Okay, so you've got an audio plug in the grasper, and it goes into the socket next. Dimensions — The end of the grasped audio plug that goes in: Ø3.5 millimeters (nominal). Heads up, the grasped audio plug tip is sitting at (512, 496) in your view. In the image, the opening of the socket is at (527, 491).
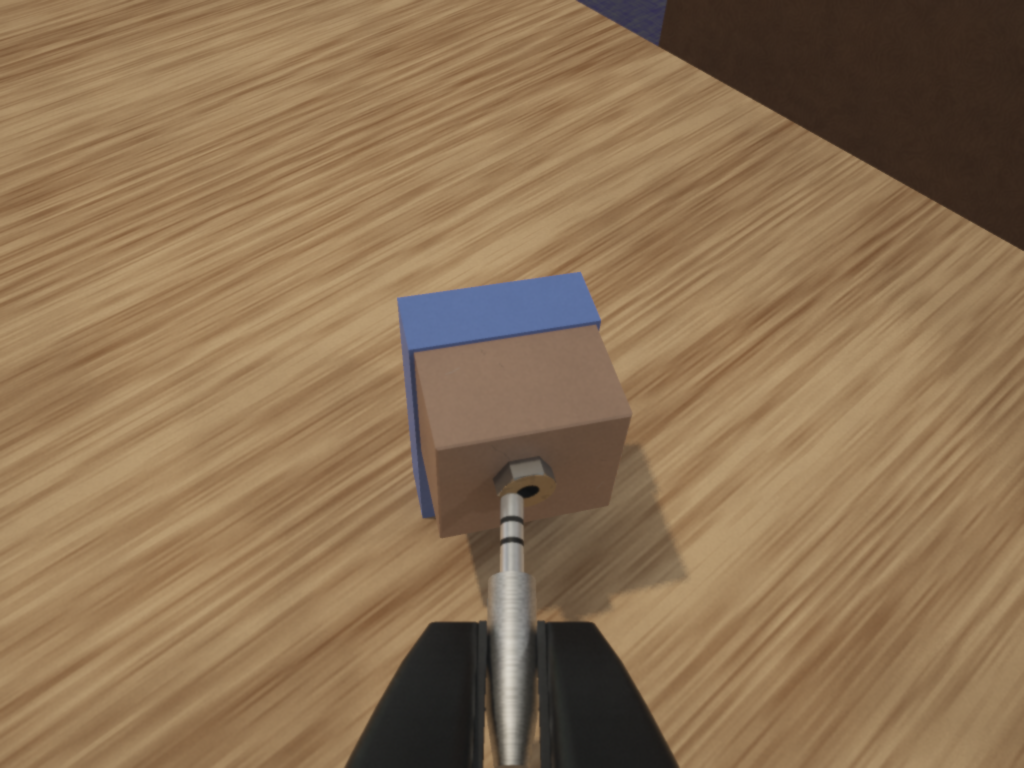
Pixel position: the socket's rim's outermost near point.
(526, 485)
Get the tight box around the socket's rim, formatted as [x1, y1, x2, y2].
[516, 484, 539, 498]
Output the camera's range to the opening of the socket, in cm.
13.2 cm
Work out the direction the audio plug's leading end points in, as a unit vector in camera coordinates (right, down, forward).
[0.00, -0.80, 0.60]
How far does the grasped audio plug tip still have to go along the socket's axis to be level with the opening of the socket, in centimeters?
0.04 cm
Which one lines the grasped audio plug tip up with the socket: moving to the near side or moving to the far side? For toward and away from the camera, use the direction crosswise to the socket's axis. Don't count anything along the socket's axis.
far side
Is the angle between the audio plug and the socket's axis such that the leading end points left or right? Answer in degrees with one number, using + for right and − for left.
14
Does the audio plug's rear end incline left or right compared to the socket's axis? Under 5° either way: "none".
left
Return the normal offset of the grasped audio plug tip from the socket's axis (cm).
0.27 cm
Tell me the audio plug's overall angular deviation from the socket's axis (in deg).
14°
